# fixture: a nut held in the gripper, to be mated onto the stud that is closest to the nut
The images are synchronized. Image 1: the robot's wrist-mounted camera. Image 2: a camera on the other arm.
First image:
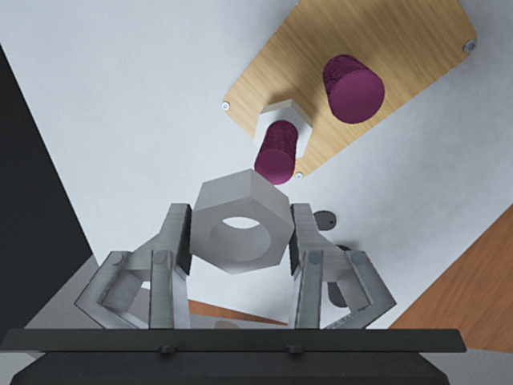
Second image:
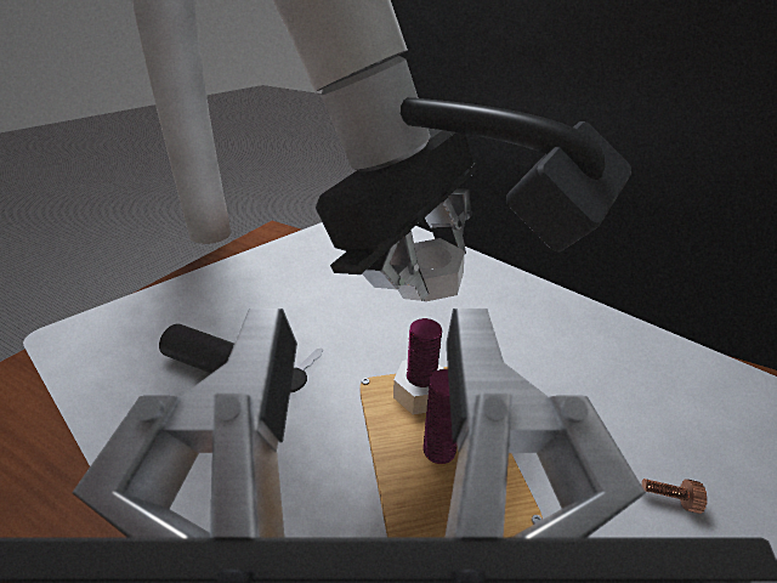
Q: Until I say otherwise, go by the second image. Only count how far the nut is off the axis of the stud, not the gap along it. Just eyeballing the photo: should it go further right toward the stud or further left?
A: It should go further left.
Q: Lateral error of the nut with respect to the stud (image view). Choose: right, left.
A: Right
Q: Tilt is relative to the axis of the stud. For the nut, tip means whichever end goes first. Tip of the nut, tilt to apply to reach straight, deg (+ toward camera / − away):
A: 9°
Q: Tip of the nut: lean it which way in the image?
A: Left
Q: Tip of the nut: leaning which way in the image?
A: Right
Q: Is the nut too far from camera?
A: Yes
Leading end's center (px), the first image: (242, 208)
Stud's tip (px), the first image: (273, 168)
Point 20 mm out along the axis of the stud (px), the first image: (269, 188)
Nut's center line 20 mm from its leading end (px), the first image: (239, 240)
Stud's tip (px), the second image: (426, 327)
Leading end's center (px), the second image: (432, 280)
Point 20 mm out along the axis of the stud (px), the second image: (428, 304)
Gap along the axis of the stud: 33.1 mm
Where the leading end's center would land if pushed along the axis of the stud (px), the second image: (429, 318)
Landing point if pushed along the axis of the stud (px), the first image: (255, 173)
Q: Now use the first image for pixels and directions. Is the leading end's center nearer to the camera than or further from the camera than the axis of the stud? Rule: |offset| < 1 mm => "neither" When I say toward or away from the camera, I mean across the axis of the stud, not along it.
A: Further
